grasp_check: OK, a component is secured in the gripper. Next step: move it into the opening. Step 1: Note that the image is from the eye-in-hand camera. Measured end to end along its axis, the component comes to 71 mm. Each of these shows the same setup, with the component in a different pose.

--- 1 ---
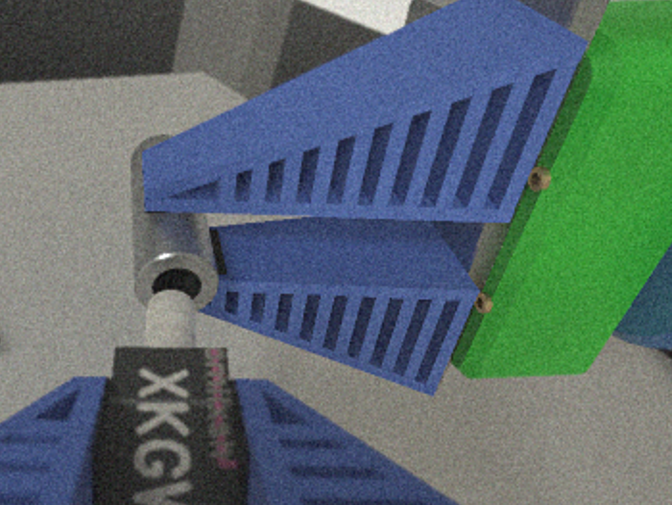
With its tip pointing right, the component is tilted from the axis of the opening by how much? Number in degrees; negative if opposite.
4

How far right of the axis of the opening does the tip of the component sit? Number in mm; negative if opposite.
-1.5

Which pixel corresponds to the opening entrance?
(176, 287)

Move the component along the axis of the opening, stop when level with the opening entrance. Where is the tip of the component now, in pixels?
(168, 278)

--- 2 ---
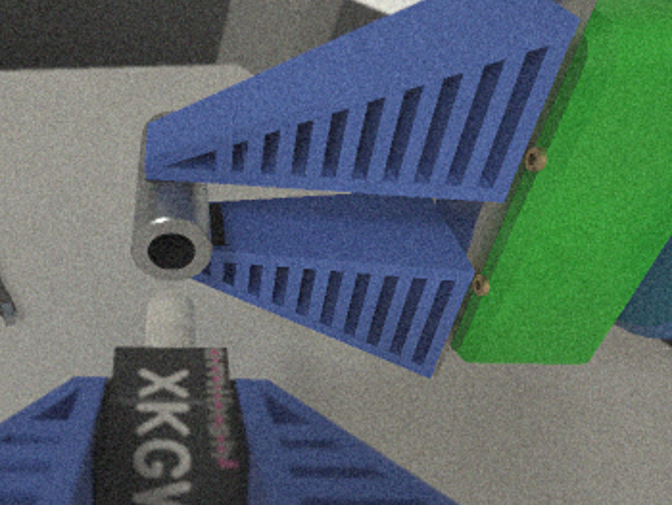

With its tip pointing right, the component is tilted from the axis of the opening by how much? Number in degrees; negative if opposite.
0

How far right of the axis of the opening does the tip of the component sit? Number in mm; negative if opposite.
0.0

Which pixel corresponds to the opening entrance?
(171, 251)

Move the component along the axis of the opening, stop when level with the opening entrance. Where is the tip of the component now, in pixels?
(171, 251)

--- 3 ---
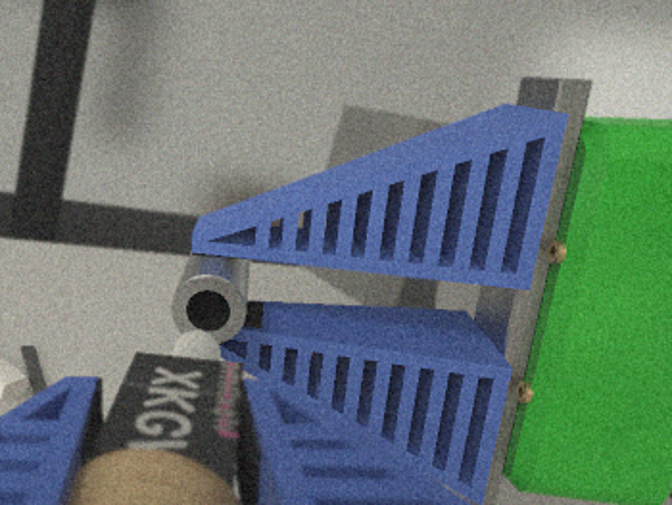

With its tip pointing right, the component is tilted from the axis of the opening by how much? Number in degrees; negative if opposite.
0

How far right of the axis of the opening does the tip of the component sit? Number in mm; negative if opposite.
-0.2

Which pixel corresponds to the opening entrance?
(208, 310)

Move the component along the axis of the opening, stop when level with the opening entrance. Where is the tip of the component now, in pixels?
(207, 310)

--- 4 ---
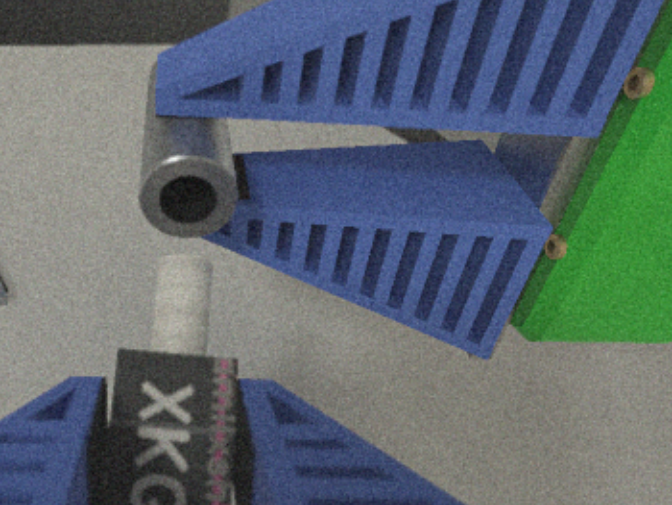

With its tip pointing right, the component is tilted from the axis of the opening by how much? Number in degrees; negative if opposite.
6

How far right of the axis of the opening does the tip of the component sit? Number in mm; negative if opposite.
-0.6

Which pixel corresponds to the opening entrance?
(188, 200)

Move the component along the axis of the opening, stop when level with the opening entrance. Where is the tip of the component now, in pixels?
(185, 232)

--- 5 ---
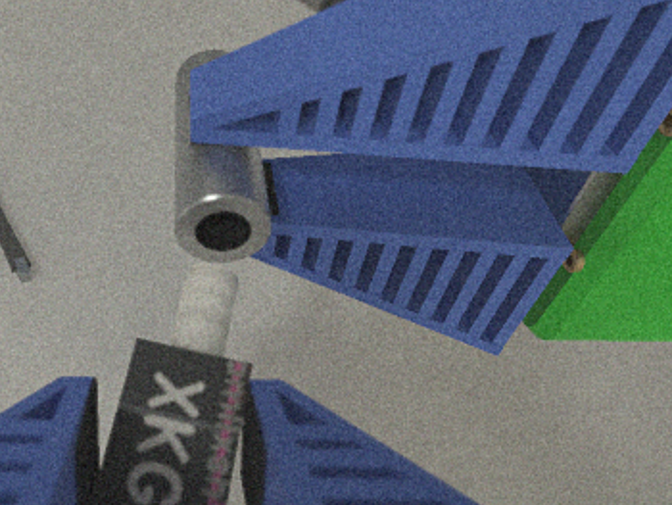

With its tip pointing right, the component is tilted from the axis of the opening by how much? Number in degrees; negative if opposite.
15

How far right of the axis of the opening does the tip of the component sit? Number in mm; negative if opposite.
-2.1

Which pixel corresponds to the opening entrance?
(223, 232)

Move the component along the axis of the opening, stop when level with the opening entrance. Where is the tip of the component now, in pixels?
(212, 246)

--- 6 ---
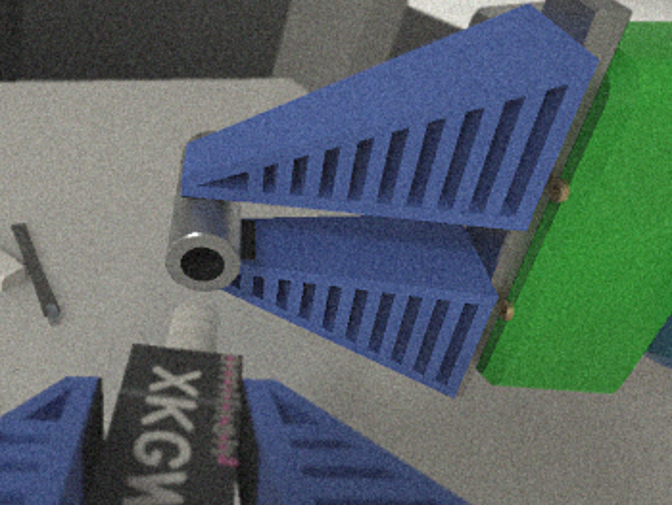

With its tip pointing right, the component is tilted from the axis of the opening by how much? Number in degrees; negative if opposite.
3

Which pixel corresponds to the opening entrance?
(202, 264)

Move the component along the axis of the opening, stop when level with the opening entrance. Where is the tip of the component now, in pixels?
(202, 245)

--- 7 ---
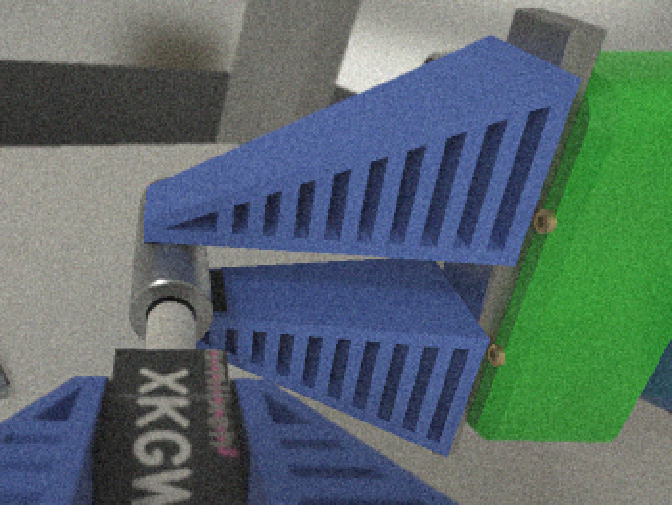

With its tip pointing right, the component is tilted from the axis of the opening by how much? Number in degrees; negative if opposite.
0

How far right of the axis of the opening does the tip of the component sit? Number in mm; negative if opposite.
0.0

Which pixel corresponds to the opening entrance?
(170, 316)

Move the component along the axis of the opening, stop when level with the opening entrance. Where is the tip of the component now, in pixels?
(170, 305)

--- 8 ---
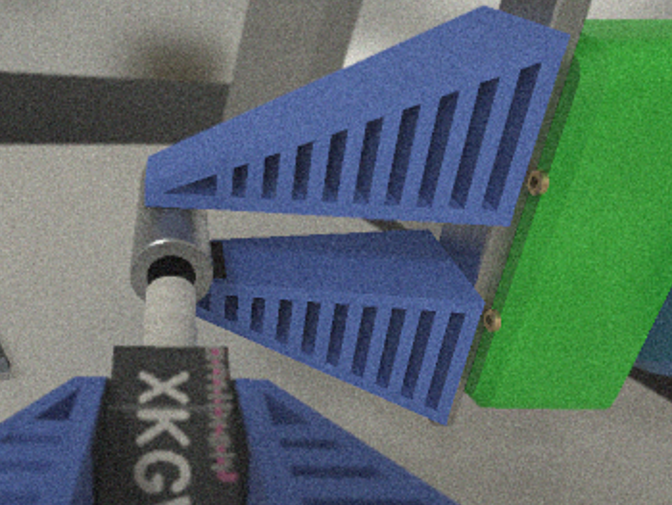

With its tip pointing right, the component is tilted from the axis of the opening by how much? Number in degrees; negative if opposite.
0

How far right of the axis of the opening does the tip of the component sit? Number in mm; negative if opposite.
0.0

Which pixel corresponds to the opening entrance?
(171, 276)

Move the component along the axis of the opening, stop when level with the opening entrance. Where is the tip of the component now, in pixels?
(171, 259)
